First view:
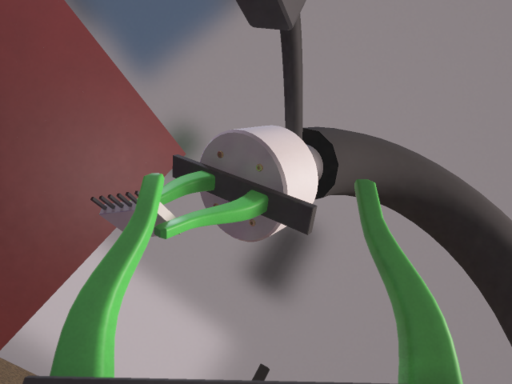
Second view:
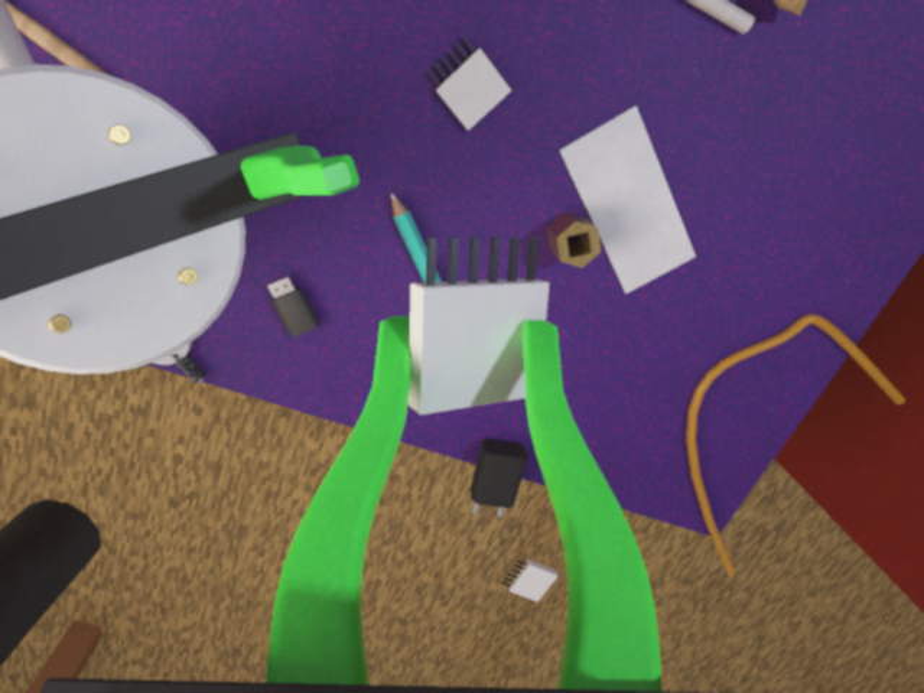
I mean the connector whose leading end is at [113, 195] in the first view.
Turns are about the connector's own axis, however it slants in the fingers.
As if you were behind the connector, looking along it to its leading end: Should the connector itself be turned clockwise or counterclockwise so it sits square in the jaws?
counterclockwise
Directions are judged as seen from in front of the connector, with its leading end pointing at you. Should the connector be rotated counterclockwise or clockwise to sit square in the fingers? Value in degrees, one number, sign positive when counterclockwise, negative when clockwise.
-29
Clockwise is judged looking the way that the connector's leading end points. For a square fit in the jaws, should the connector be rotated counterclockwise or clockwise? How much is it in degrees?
29° counterclockwise
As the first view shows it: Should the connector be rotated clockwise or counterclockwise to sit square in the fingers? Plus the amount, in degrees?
29° clockwise
